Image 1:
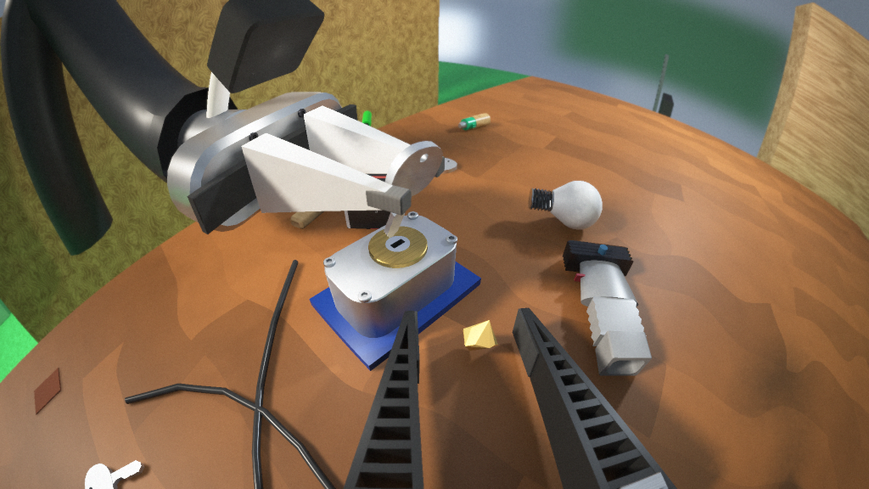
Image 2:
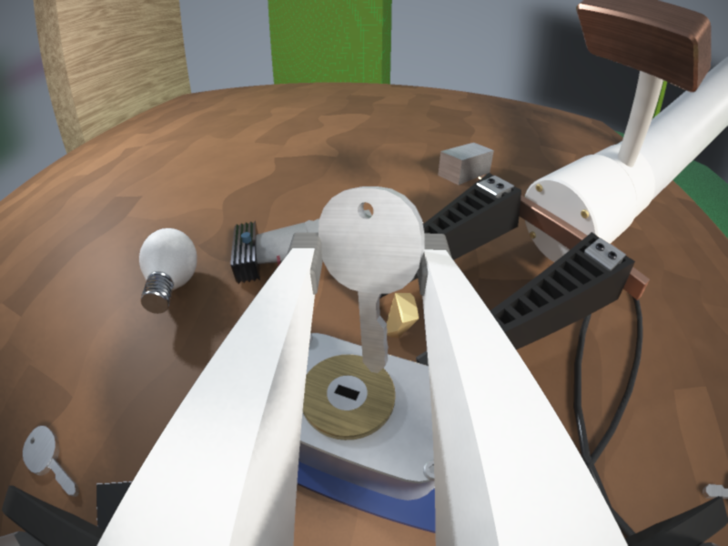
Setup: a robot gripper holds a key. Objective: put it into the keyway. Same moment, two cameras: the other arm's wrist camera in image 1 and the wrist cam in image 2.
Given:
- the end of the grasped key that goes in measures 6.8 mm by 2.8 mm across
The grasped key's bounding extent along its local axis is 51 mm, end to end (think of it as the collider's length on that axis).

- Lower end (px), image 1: [389, 235]
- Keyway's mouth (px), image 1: [397, 243]
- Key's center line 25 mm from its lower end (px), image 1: [404, 195]
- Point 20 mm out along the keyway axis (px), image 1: [395, 211]
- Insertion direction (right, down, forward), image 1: [-0.01, 0.76, 0.65]
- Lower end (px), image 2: [376, 369]
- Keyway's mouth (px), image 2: [347, 392]
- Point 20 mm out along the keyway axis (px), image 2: [344, 357]
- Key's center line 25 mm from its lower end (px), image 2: [372, 291]
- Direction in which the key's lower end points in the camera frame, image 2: [0.05, 0.93, 0.35]
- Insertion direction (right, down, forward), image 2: [0.00, 0.75, 0.66]
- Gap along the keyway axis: 12 mm
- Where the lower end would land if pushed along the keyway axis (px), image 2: [375, 390]
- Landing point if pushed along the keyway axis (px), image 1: [390, 254]
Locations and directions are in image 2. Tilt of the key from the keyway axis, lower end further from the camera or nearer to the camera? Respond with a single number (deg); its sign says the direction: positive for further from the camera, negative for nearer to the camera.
-21
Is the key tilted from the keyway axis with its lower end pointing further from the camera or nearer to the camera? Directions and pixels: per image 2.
Nearer
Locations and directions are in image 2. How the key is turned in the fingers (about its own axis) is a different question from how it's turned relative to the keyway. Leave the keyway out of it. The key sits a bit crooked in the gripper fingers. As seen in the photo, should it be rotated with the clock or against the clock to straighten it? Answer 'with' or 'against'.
against
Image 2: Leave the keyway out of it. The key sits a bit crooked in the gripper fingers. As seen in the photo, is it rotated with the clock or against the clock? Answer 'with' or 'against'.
with
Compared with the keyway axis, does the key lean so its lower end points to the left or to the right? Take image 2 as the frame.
Right
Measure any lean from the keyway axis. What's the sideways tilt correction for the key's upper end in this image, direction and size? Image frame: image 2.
Right, 3°
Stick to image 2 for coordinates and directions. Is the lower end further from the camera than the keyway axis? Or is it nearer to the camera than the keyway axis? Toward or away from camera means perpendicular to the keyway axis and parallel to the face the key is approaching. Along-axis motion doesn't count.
Further
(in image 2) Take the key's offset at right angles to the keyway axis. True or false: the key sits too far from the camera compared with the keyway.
True
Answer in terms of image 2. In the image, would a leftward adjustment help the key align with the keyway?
Yes
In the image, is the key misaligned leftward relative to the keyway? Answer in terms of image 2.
No
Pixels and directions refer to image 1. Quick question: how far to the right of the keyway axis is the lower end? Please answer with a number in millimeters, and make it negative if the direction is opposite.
-4
